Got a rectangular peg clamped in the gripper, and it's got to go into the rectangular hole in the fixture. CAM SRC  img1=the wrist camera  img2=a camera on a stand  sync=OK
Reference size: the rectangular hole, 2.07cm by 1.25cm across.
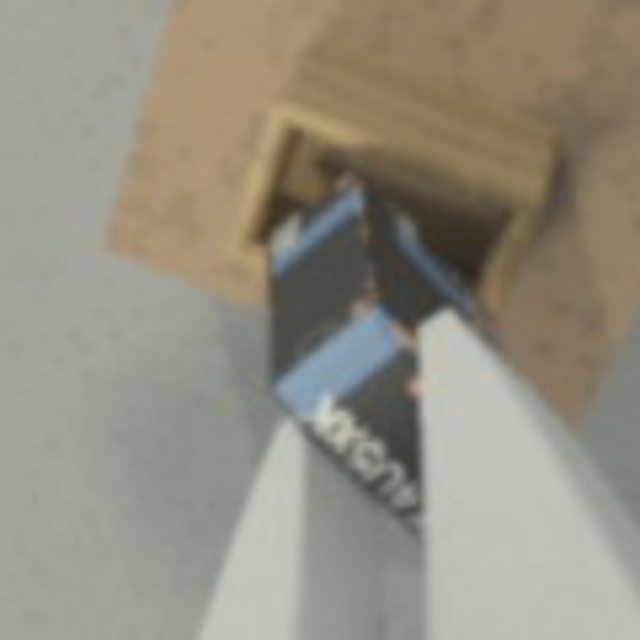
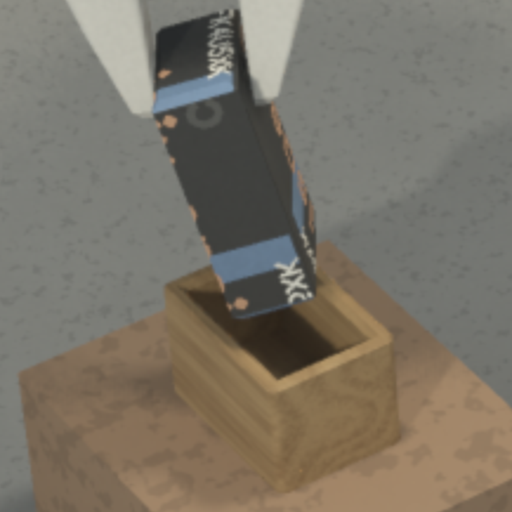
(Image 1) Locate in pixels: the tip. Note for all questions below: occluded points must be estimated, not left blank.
(381, 272)
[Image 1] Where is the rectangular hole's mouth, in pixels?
(379, 232)
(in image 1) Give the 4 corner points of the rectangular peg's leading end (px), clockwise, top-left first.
(282, 236), (354, 176), (477, 307), (406, 364)
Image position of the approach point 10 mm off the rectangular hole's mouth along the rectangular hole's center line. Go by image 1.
(357, 286)
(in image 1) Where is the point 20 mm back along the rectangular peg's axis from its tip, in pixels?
(396, 374)
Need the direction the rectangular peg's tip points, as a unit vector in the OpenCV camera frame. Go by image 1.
[-0.06, -0.44, 0.90]
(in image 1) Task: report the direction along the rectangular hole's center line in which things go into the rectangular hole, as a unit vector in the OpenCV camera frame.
[0.18, -0.51, 0.84]
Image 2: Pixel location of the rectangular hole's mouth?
(277, 310)
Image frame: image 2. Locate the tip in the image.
(277, 271)
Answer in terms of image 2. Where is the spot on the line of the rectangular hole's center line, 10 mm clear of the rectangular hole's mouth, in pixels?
(270, 241)
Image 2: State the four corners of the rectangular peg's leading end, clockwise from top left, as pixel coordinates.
(244, 243), (310, 224), (311, 300), (243, 318)
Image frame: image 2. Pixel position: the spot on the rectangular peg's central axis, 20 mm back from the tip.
(222, 129)
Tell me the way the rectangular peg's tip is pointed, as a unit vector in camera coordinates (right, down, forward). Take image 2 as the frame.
[0.26, 0.82, 0.51]
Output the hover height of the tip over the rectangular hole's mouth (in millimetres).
4
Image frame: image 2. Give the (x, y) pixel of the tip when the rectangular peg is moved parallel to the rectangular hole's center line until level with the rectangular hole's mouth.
(279, 300)
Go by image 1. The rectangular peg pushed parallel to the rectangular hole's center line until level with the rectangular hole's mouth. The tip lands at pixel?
(389, 250)
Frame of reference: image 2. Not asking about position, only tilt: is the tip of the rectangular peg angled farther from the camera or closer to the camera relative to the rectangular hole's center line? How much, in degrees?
6° closer
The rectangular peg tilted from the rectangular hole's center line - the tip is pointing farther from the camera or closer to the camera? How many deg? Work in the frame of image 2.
6° closer
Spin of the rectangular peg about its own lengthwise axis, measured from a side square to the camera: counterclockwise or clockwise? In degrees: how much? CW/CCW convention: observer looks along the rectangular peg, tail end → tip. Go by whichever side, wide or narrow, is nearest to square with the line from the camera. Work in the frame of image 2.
11° clockwise
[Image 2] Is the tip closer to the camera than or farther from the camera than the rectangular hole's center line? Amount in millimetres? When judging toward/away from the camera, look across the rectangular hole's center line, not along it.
2 mm farther
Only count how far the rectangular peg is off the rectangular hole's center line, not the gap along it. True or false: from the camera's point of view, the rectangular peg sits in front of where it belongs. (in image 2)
False
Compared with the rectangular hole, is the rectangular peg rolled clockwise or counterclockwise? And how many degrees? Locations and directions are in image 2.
30° clockwise
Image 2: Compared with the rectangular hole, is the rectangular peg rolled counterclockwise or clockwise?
clockwise
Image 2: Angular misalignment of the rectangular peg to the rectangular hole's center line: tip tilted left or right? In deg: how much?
13° right
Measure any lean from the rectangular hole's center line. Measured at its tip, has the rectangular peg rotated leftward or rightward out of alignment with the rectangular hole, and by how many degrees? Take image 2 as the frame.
Rightward, 13°
